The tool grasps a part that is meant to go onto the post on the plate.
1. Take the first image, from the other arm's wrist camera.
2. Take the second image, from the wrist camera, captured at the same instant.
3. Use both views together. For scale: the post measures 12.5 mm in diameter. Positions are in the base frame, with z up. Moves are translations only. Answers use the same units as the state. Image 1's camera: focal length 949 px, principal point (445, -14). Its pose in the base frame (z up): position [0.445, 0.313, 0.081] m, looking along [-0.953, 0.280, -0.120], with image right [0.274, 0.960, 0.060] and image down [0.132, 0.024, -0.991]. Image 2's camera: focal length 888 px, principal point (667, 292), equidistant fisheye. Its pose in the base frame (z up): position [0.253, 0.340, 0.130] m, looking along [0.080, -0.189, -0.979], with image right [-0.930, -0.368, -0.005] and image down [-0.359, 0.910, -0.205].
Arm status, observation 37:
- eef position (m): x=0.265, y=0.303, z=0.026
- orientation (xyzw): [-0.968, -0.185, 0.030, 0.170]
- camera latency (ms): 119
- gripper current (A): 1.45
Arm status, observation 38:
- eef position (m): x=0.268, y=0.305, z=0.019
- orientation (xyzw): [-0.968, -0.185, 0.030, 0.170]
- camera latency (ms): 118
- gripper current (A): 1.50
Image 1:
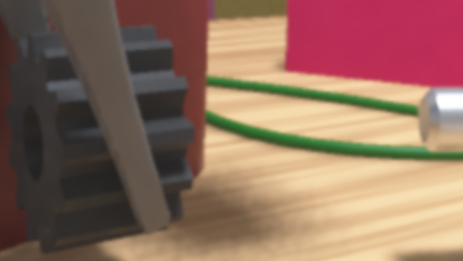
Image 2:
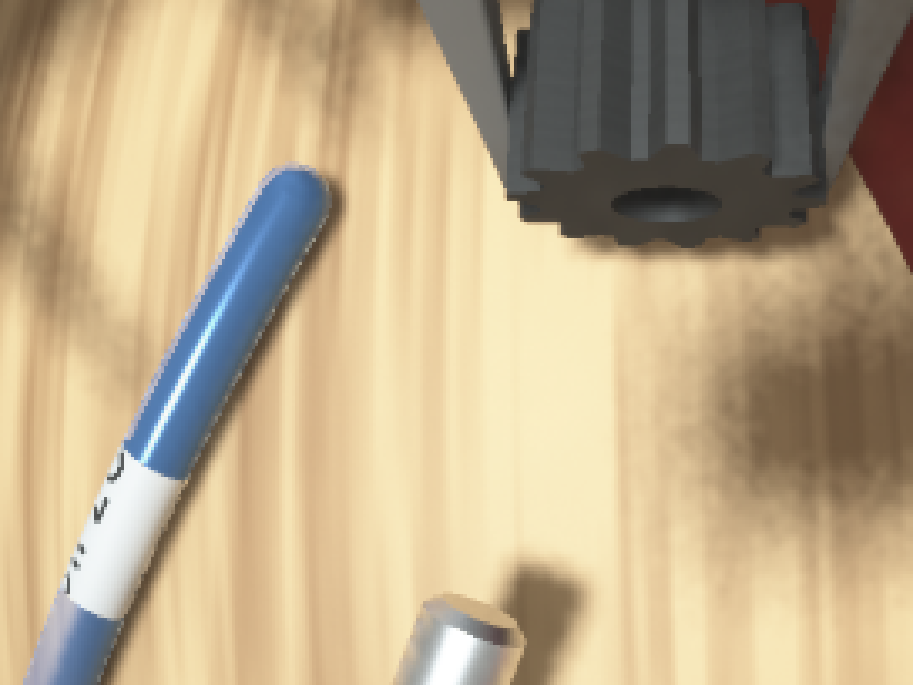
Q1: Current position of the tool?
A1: x=0.268, y=0.305, z=0.019

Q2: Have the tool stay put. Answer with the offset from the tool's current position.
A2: x=0.000, y=0.000, z=0.000

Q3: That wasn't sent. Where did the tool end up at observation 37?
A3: x=0.265, y=0.303, z=0.026
